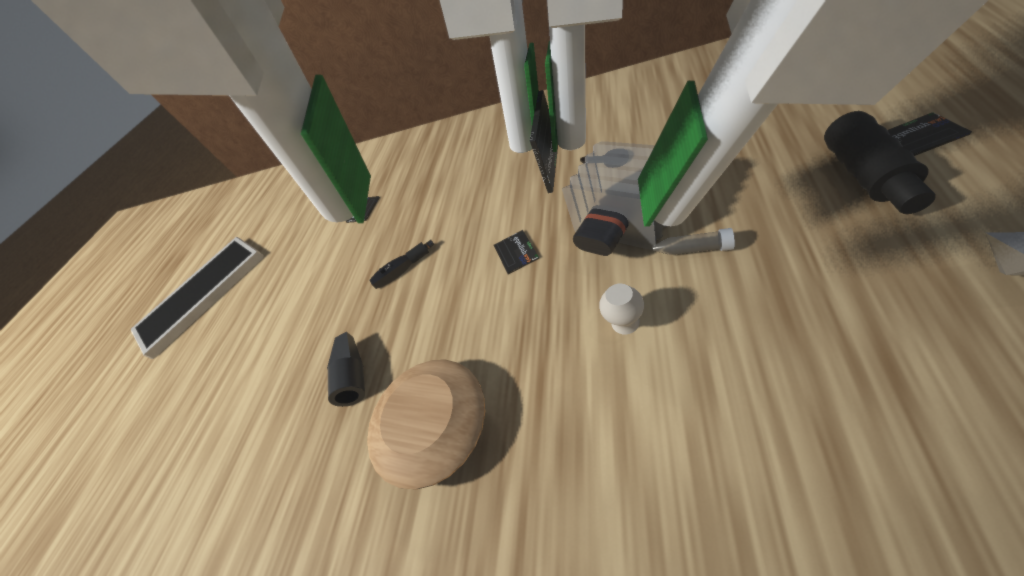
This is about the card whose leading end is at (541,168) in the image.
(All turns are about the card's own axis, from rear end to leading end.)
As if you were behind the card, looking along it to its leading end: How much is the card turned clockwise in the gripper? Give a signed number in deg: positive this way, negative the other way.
+10.3
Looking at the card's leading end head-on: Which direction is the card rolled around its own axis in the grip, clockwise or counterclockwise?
counterclockwise
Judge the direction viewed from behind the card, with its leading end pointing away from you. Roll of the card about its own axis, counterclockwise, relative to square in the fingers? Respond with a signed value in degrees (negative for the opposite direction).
-10.3
